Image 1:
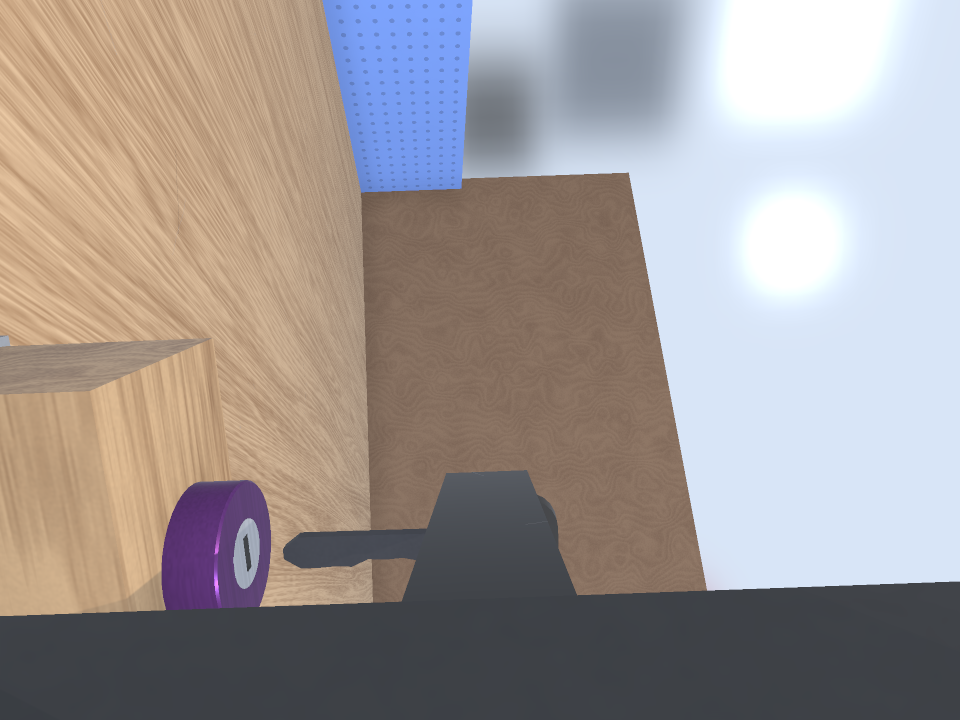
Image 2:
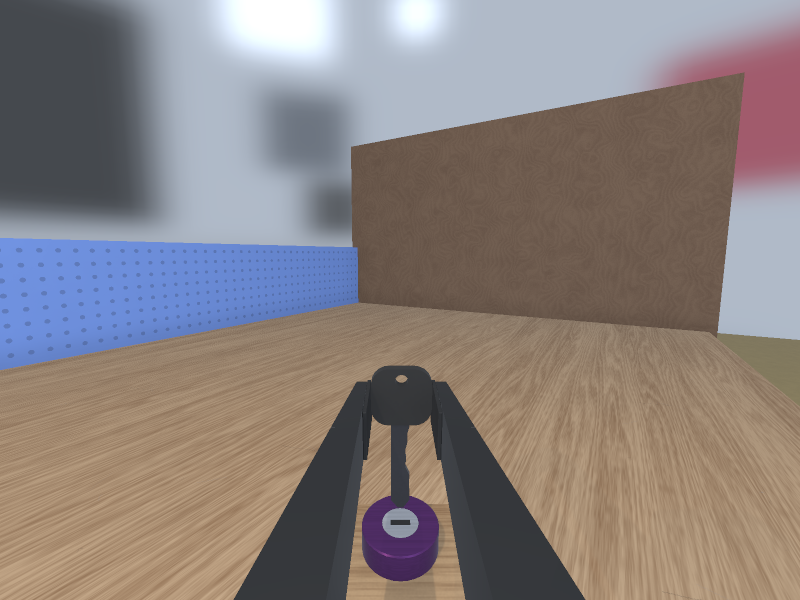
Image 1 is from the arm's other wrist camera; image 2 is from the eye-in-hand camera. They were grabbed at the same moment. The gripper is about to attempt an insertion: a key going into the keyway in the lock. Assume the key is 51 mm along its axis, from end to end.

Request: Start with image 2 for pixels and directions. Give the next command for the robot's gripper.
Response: It's lined up and straight, so slide it straight in.
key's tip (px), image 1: [284, 551]
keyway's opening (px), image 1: [247, 552]
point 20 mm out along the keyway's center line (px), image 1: [353, 549]
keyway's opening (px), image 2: [400, 522]
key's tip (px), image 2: [400, 505]
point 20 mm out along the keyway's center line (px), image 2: [400, 472]
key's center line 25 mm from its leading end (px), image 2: [400, 440]
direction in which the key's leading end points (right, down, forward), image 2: [0.00, 0.98, 0.22]
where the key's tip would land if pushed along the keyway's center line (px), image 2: [400, 522]
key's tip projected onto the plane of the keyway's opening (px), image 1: [247, 553]
